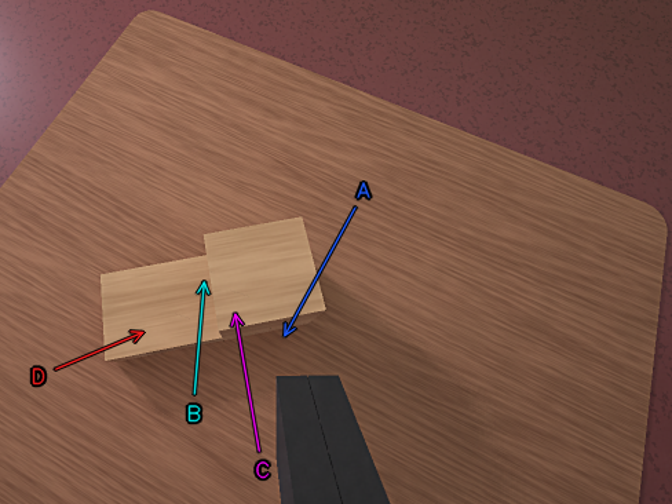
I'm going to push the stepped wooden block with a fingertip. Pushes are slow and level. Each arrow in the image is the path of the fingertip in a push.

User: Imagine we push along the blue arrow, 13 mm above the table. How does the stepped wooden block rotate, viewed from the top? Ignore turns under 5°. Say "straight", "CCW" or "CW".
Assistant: CW
